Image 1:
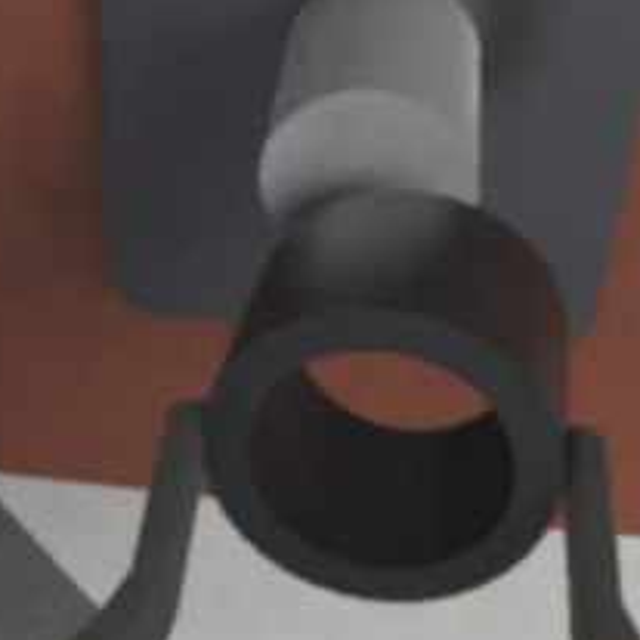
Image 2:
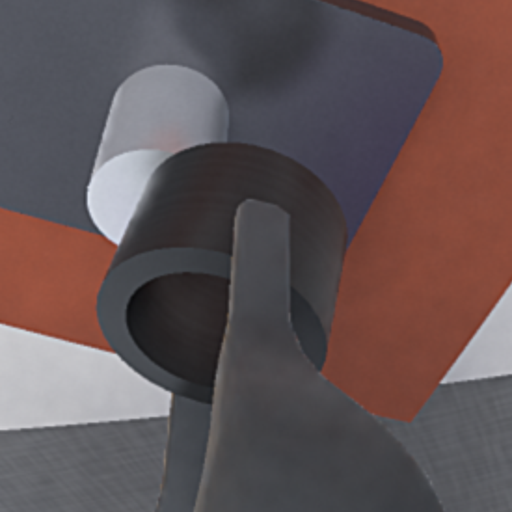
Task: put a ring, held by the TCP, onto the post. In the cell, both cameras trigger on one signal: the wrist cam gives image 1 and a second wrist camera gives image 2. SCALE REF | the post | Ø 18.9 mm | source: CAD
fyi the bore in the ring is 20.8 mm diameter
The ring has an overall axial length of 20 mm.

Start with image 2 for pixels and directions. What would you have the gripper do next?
Tilt the ring's rear end 9° right and 4° closer to the camera, pivoting on its leading end. Shift the ring 12.4 mm left and 2.5 mm farther from the camera. Then slide it straight on.
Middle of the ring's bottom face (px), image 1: (410, 333)
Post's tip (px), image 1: (369, 184)
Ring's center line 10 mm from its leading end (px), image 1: (395, 396)
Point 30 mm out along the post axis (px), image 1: (343, 432)
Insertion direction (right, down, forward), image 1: [0.02, -0.65, 0.76]
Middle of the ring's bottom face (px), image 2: (242, 225)
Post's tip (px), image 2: (153, 205)
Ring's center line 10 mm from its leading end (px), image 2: (226, 278)
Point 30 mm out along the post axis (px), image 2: (126, 367)
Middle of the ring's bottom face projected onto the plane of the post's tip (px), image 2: (244, 201)
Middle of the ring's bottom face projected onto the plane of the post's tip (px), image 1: (412, 295)
